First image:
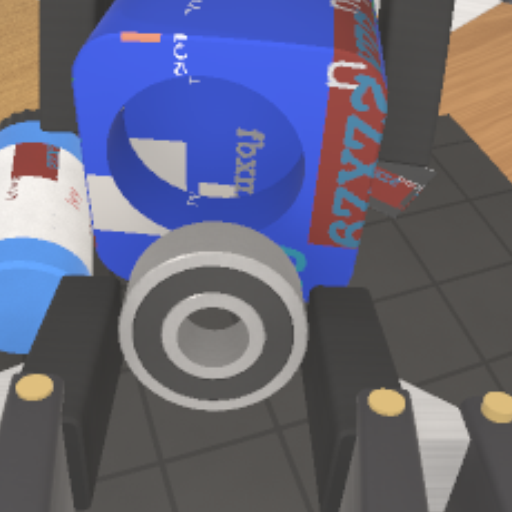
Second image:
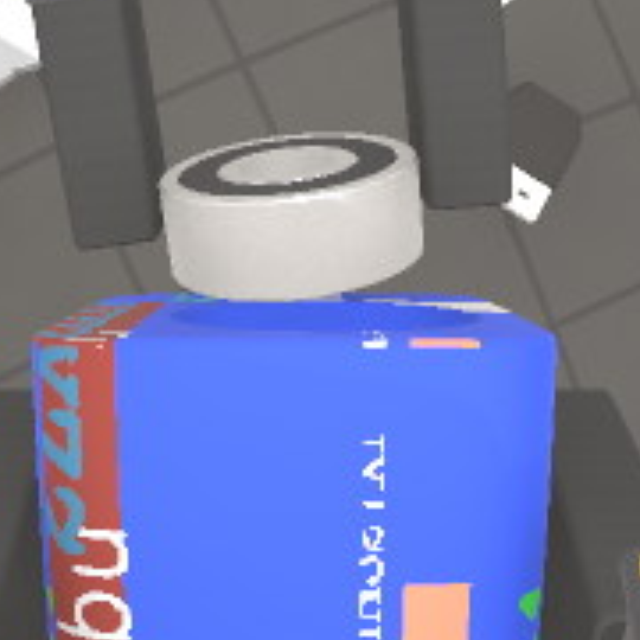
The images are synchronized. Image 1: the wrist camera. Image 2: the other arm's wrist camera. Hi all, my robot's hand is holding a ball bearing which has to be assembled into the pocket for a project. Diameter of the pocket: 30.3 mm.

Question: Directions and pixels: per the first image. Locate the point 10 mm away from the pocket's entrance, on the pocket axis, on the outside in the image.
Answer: (193, 205)
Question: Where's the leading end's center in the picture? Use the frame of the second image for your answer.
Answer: (297, 252)
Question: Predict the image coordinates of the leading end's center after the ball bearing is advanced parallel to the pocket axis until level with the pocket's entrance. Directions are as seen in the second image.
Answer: (297, 294)
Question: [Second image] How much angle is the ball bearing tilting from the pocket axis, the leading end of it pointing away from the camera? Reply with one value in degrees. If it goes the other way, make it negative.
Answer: 17.1
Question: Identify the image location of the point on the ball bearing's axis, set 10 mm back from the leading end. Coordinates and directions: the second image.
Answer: (288, 172)
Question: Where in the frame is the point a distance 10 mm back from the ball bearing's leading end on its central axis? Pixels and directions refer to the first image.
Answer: (213, 334)
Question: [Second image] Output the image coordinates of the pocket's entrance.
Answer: (325, 314)
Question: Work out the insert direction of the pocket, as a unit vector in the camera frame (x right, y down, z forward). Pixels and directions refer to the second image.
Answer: [0.00, 0.98, 0.22]
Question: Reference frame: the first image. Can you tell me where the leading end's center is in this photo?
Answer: (214, 302)
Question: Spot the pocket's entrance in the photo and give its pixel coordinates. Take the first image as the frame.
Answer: (204, 164)
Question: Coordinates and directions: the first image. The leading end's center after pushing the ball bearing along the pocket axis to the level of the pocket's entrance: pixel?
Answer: (218, 281)
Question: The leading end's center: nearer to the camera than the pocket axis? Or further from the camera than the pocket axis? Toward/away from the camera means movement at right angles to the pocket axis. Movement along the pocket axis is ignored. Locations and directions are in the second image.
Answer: further
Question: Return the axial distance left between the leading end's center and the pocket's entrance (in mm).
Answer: 5.0 mm
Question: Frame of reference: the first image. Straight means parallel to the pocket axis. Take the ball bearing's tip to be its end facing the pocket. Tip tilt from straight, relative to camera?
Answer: 17.7° away from the camera.
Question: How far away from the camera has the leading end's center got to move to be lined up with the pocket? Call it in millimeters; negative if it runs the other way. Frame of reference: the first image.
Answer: -24.3
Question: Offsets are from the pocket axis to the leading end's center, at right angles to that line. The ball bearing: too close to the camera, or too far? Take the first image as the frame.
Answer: Too far
